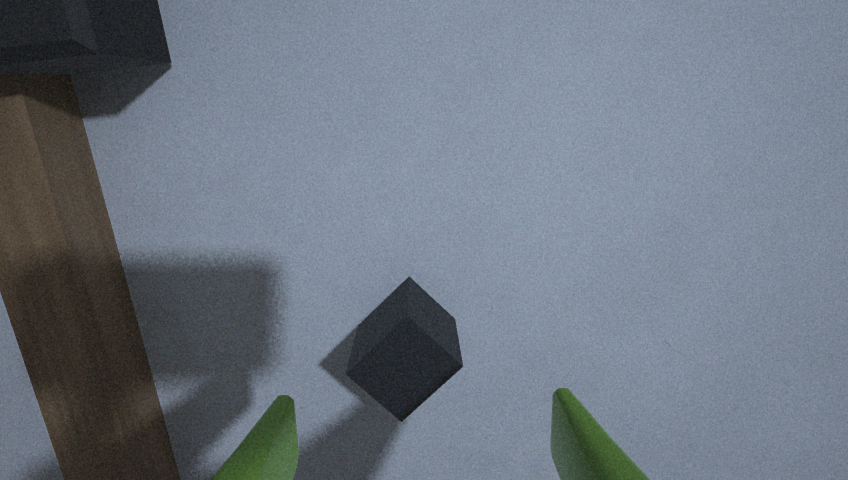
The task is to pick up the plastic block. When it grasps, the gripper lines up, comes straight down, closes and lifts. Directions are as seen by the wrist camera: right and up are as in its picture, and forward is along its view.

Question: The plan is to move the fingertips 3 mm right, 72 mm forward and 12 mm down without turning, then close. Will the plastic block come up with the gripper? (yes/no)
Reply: no

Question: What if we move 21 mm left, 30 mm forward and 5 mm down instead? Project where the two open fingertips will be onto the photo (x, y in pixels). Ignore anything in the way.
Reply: [242, 406] and [441, 401]
